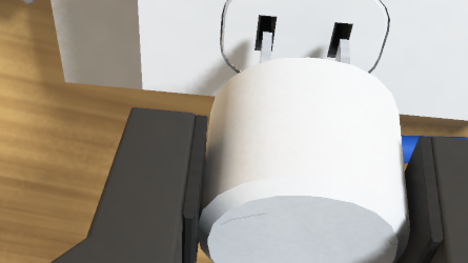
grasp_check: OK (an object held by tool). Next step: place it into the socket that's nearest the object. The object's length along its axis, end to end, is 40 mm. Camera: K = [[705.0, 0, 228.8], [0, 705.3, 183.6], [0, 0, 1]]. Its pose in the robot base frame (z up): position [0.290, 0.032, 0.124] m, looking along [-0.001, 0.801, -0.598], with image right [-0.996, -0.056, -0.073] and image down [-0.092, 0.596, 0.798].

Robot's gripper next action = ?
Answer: It's lined up and straight, so slide it straight in.
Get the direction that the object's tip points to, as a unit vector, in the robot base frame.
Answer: [0.00, 0.00, -1.00]
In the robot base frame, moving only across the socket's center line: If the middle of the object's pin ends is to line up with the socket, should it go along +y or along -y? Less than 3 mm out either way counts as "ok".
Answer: ok
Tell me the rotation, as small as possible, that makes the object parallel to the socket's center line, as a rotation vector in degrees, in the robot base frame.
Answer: [0, 0, 0]
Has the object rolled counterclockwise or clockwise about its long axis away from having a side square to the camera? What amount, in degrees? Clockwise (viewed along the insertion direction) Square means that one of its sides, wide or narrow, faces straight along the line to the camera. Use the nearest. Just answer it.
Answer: Clockwise, 8 degrees
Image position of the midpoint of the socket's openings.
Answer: (302, 37)
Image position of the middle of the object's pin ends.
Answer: (303, 48)
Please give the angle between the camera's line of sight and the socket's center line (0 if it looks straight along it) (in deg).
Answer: 41 degrees
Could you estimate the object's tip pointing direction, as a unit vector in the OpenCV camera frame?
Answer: [0.07, -0.80, 0.60]
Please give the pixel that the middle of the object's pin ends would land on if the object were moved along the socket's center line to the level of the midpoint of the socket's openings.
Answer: (303, 37)
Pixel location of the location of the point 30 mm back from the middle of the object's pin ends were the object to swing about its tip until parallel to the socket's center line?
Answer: (301, 192)
